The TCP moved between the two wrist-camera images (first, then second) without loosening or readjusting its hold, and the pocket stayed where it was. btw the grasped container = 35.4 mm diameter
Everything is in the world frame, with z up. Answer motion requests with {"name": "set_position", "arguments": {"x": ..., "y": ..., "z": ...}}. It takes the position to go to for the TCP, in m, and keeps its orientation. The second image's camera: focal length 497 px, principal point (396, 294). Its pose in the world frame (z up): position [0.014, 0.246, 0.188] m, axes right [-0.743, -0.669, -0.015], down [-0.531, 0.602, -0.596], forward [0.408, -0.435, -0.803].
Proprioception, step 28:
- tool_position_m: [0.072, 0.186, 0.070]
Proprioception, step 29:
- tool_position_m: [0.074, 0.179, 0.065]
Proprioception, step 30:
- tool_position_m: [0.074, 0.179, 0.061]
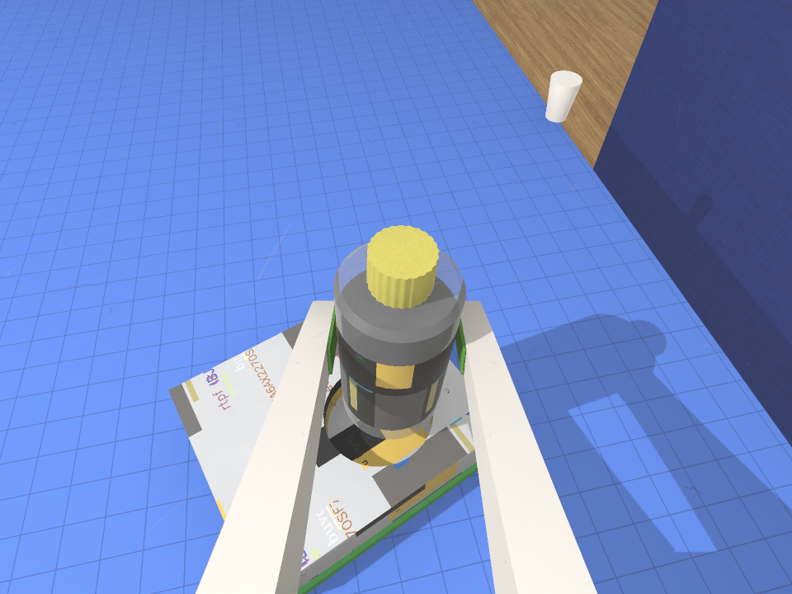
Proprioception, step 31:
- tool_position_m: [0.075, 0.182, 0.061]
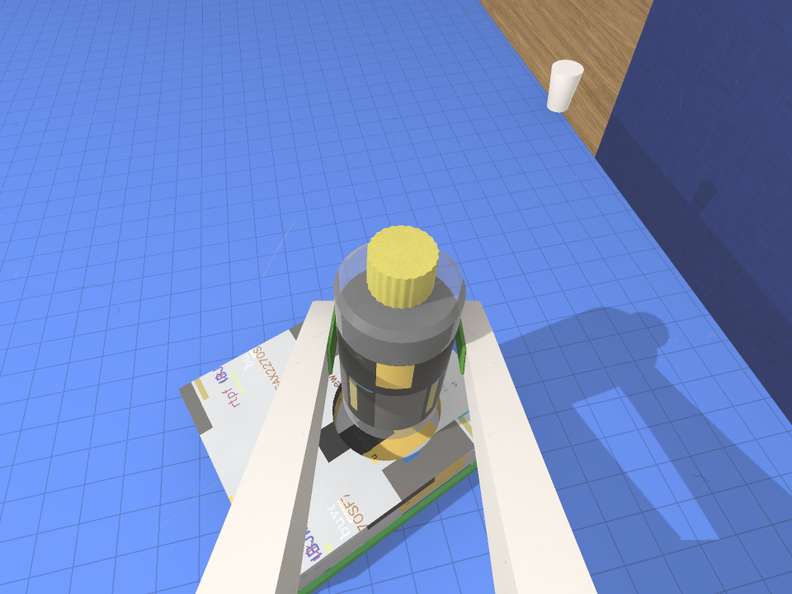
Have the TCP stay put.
{"name": "set_position", "arguments": {"x": 0.075, "y": 0.182, "z": 0.061}}
